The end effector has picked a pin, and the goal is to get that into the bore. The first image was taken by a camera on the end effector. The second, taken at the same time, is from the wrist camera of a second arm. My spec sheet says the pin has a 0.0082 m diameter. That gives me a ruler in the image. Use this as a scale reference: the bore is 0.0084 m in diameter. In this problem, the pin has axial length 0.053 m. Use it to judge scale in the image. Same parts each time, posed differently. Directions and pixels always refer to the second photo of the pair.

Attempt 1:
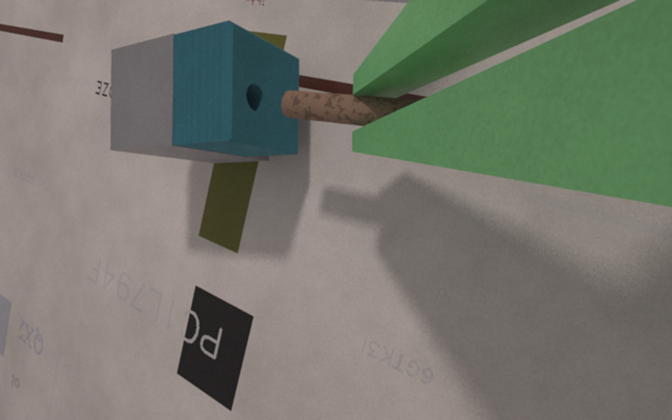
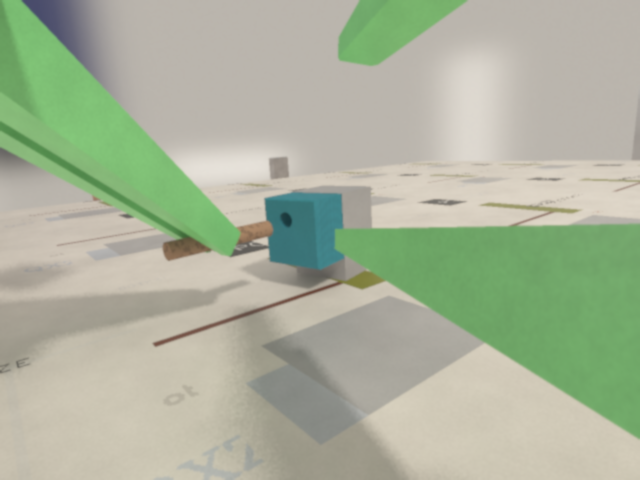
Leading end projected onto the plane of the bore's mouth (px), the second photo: (282, 224)
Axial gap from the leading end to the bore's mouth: 11.3 mm

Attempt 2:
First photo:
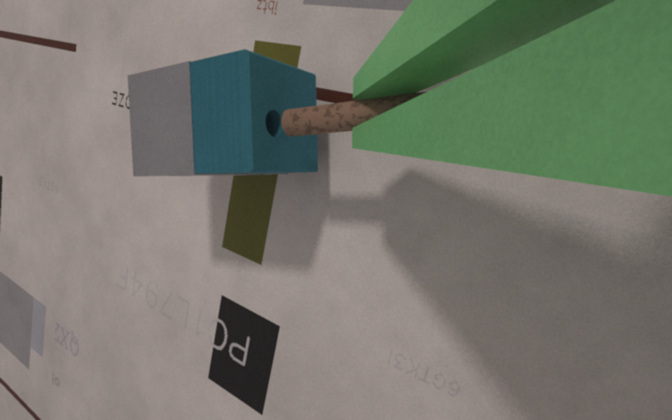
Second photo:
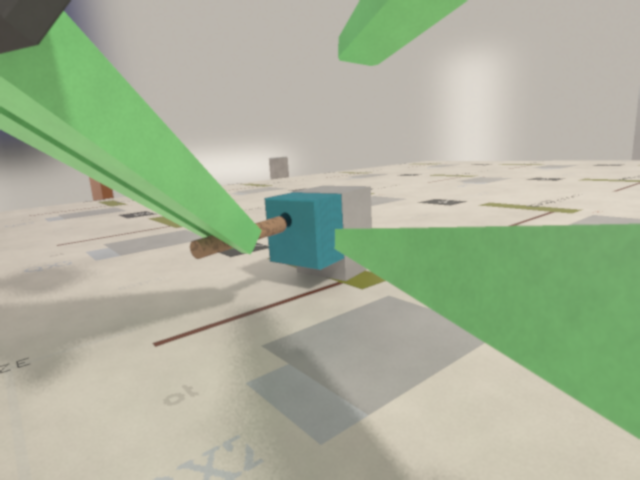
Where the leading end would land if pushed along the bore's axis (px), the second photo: (285, 222)
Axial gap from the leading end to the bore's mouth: 4.8 mm

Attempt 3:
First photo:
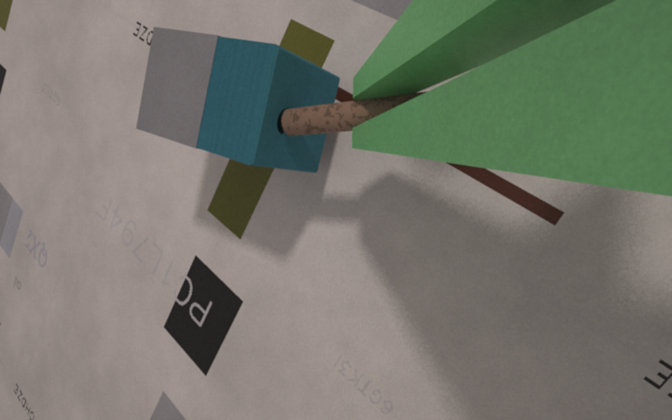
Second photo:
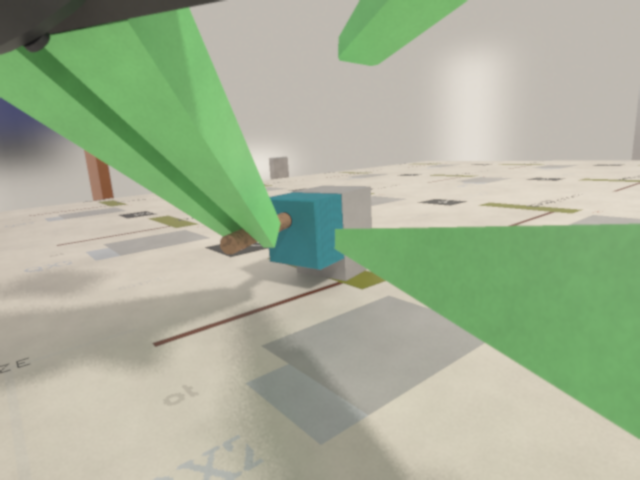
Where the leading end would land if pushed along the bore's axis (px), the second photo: (285, 220)
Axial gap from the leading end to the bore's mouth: 1.5 mm

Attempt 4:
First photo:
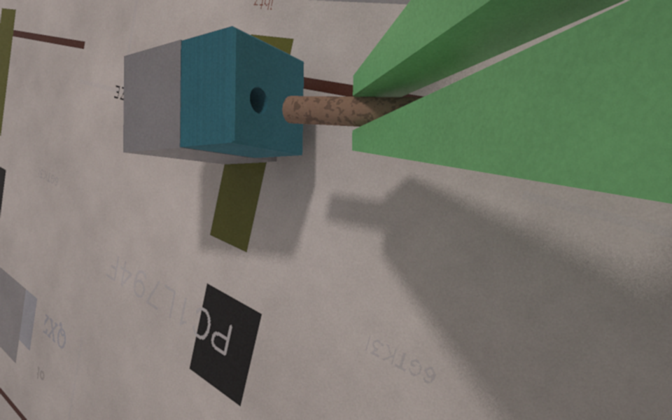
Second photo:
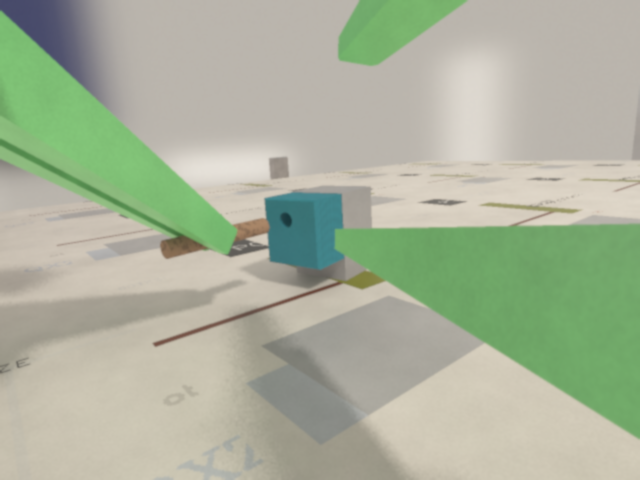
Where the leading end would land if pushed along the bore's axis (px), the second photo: (280, 221)
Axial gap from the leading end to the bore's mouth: 12.4 mm
